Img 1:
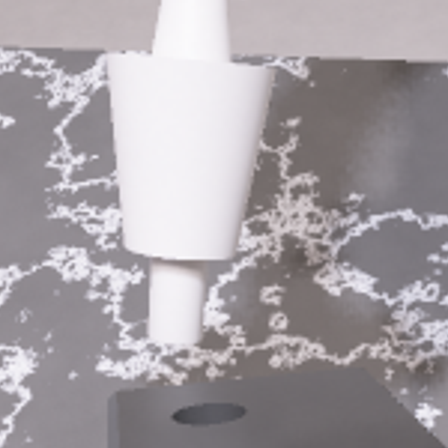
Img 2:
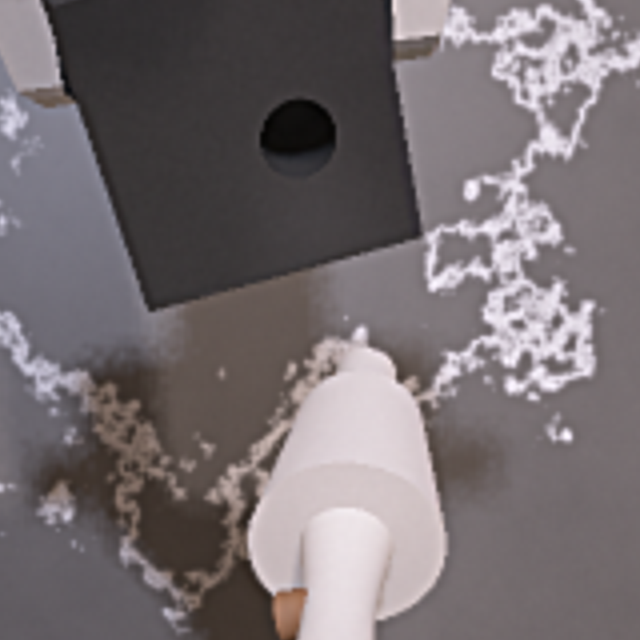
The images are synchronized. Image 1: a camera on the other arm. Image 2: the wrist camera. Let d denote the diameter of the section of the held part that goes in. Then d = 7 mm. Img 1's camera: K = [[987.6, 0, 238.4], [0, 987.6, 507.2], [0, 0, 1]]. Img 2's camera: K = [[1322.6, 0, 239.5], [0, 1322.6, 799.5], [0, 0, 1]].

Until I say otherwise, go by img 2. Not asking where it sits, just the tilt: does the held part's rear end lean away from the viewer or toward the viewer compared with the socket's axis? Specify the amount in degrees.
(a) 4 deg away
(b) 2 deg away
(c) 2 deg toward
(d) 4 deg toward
c
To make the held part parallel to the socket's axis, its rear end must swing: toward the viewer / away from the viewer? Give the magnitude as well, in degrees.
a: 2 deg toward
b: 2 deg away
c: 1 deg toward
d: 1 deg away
b
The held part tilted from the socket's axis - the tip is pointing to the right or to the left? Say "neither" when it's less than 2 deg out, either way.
Right
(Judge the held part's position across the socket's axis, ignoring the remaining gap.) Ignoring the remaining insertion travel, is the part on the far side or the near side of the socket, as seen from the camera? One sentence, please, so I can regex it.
It is on the far side.
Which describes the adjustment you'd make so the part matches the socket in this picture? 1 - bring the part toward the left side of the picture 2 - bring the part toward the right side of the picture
1
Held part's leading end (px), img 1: [175, 338]
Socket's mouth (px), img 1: [209, 413]
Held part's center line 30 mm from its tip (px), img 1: [190, 84]
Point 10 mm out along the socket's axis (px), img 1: [201, 318]
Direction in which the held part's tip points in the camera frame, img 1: [-0.08, 0.91, 0.40]
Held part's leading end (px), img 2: [365, 374]
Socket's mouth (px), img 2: [298, 139]
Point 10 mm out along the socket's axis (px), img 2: [304, 181]
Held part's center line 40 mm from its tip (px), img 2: [340, 595]
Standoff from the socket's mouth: 2.5 mm
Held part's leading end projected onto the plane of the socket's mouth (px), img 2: [363, 363]
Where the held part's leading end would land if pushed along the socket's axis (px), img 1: [176, 358]
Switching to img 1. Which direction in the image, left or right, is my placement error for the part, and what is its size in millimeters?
Left, 3.1 mm
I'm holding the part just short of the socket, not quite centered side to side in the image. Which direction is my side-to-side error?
Leftward.
